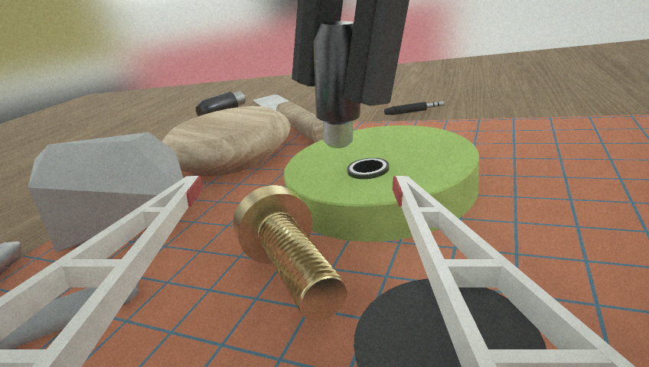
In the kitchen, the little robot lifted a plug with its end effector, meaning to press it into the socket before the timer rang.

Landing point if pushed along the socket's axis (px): (341, 167)
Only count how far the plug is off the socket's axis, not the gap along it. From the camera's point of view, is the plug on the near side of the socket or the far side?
The far side.
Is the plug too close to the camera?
No.
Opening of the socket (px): (367, 166)
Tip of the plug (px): (338, 144)
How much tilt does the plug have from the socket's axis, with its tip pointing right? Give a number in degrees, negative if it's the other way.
-8
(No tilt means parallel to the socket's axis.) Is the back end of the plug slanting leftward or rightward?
It slants rightward.
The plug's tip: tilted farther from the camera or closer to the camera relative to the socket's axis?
Farther
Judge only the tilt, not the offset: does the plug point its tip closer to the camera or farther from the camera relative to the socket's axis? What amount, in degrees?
2° farther
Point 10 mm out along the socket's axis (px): (365, 146)
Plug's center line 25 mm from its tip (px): (337, 90)
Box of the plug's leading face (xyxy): [327, 140, 348, 148]
